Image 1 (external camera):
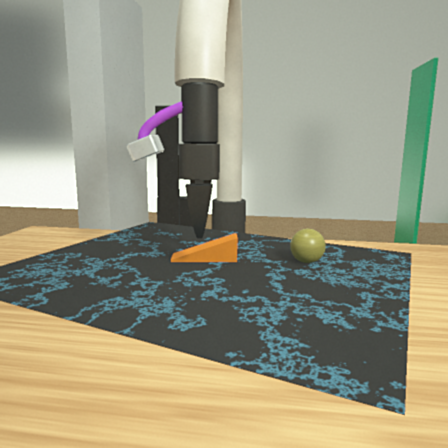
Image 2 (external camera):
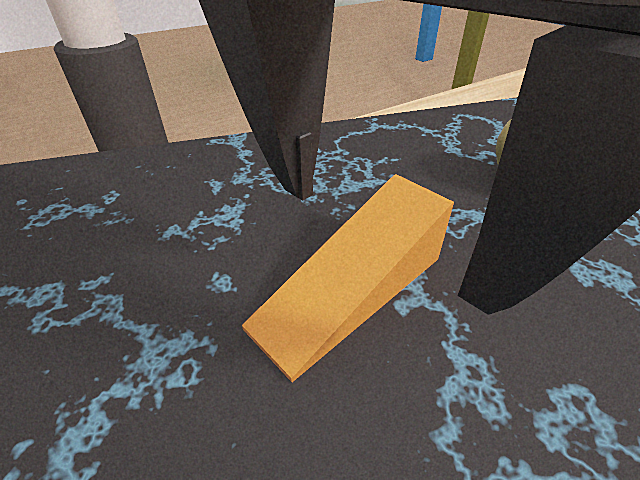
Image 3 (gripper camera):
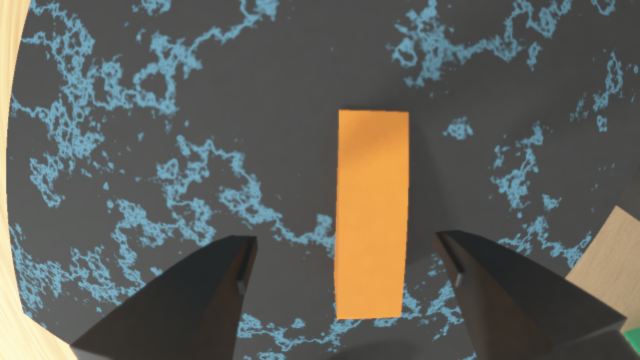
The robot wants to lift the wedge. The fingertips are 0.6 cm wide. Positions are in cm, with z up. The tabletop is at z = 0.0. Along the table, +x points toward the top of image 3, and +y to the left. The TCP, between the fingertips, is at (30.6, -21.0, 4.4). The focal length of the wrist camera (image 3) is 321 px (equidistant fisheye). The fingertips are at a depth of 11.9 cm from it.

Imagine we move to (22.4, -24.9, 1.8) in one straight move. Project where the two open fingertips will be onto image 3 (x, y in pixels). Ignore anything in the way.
(346, 332) and (454, 323)

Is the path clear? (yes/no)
yes

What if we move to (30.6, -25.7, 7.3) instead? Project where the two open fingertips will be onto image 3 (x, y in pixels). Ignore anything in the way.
(397, 289) and (564, 267)

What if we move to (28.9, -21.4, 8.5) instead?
(257, 356) and (469, 343)
